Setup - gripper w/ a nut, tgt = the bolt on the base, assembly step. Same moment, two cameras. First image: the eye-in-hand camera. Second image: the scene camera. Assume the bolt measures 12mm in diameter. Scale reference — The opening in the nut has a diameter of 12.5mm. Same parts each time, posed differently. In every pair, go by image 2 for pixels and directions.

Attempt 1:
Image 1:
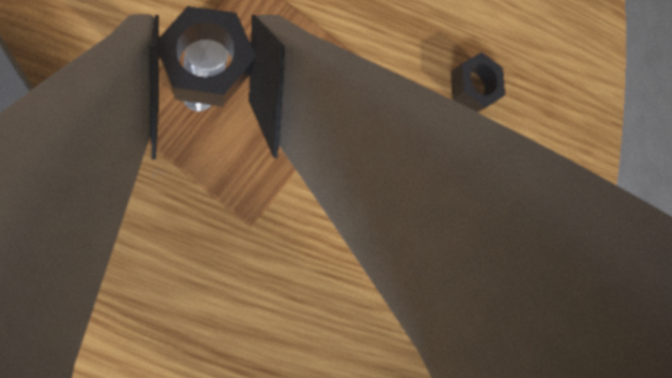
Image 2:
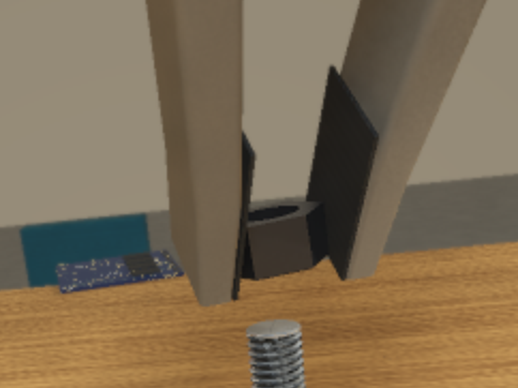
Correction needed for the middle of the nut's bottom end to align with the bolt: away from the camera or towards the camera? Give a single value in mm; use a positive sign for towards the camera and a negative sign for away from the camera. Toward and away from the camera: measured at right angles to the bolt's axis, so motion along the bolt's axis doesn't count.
-9
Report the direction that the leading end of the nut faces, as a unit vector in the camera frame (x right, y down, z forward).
[0.19, 0.91, 0.38]

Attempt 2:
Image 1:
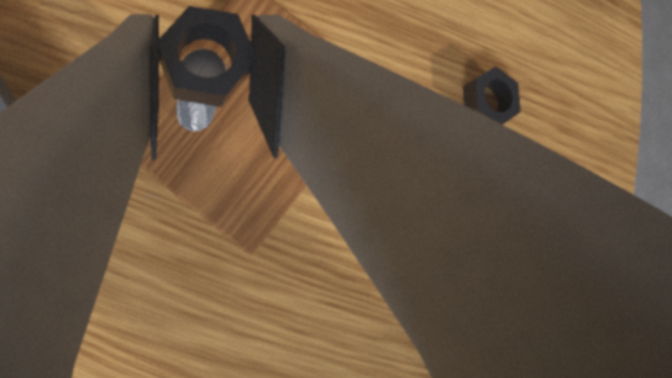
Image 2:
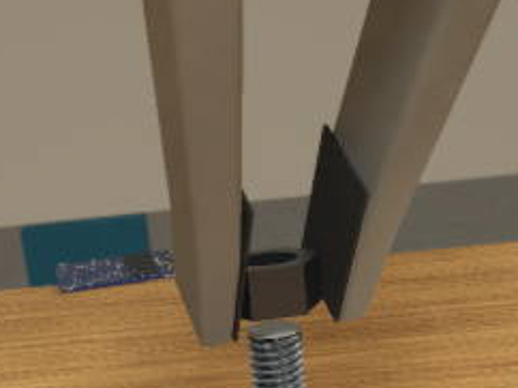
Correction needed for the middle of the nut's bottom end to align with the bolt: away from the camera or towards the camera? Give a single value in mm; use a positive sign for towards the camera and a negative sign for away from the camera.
0
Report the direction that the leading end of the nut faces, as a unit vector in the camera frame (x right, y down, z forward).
[0.11, 0.92, 0.38]

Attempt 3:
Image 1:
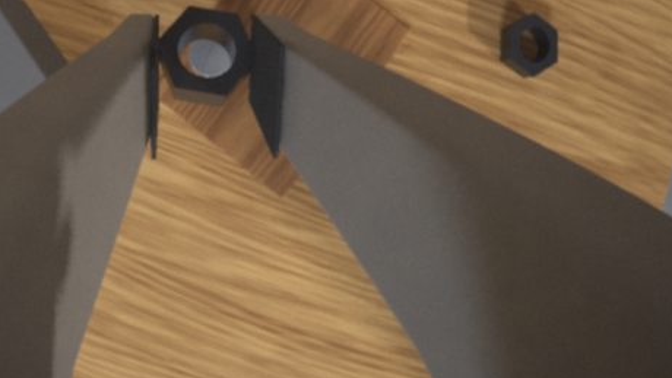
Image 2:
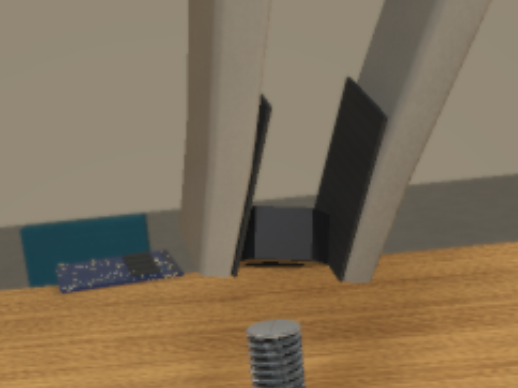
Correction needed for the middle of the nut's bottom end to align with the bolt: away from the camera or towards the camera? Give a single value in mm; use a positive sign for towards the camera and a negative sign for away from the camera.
-3
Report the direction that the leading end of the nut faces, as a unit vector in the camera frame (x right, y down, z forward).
[-0.02, 0.99, 0.10]

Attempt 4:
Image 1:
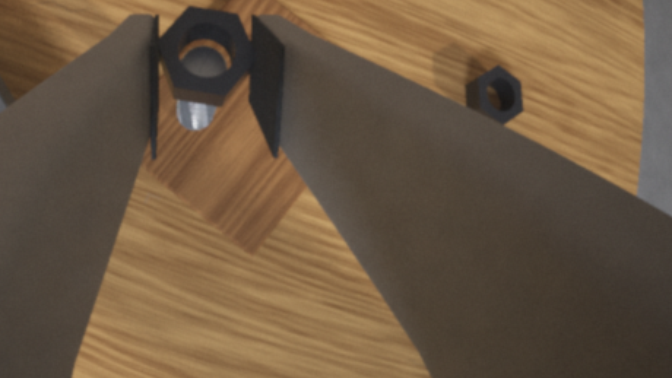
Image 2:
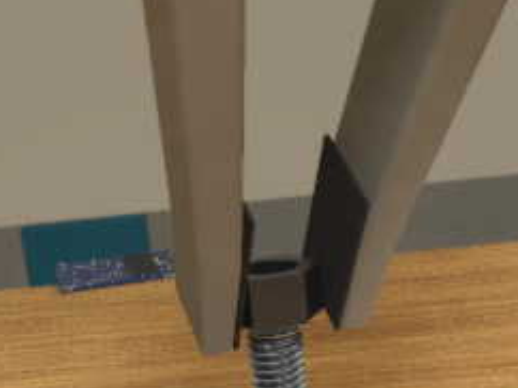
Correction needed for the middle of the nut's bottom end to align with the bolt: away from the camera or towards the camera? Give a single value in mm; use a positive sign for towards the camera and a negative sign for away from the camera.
0
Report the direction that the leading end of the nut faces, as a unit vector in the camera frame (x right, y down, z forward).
[0.12, 0.92, 0.38]

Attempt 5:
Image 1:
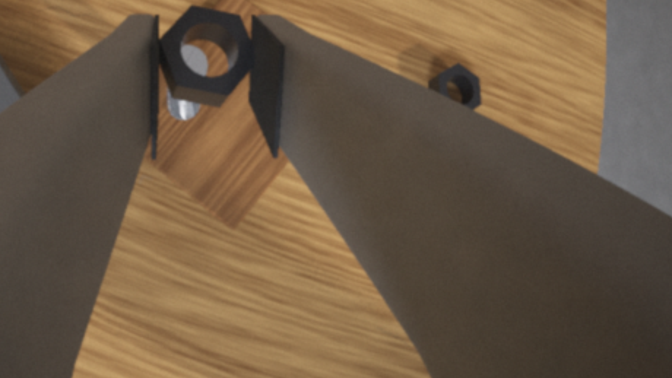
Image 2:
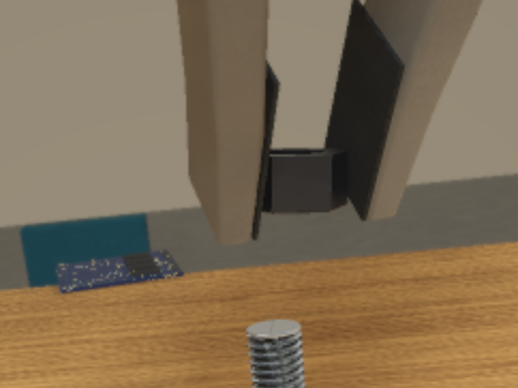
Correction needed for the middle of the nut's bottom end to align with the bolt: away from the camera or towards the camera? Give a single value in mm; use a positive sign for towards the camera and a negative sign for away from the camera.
-8
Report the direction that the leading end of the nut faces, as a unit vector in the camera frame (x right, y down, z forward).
[0.02, 0.94, 0.35]

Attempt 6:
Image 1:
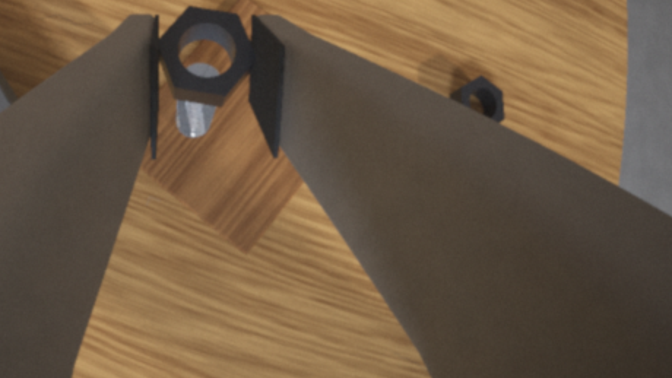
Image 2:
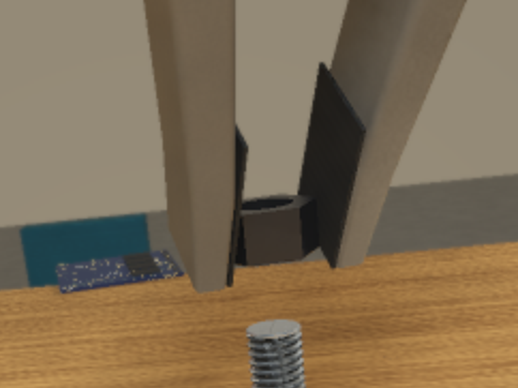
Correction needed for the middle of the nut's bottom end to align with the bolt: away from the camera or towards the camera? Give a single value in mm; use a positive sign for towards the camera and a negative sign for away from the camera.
0
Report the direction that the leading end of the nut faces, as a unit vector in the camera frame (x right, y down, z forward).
[0.12, 0.92, 0.38]
